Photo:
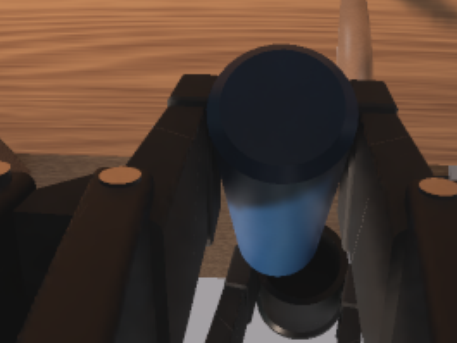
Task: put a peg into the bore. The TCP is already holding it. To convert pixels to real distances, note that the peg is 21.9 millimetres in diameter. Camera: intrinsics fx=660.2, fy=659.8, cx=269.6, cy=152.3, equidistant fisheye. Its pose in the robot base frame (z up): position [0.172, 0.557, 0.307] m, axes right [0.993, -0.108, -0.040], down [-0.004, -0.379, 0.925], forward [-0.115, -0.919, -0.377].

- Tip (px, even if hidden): (277, 237)
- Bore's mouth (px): (301, 261)
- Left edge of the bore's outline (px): (262, 261)
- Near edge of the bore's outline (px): (302, 298)
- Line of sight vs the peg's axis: 12 deg
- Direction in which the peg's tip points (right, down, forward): [0.00, 0.33, 0.95]
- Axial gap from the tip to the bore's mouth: 20.0 mm
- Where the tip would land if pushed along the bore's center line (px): (279, 263)
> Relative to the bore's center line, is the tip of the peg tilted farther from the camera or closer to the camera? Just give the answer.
Farther
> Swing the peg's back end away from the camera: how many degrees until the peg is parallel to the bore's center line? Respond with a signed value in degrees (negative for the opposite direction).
+11
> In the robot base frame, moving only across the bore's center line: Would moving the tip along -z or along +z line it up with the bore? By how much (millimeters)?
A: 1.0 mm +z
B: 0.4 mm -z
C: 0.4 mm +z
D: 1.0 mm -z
D
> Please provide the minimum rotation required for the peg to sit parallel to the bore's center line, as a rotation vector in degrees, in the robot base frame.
[-11, 1, 2]
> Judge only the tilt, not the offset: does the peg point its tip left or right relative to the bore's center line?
Left
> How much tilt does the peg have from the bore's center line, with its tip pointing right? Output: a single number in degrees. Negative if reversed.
-2
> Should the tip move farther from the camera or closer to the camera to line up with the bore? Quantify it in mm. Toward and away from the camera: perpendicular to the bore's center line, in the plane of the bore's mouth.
0.7 mm farther
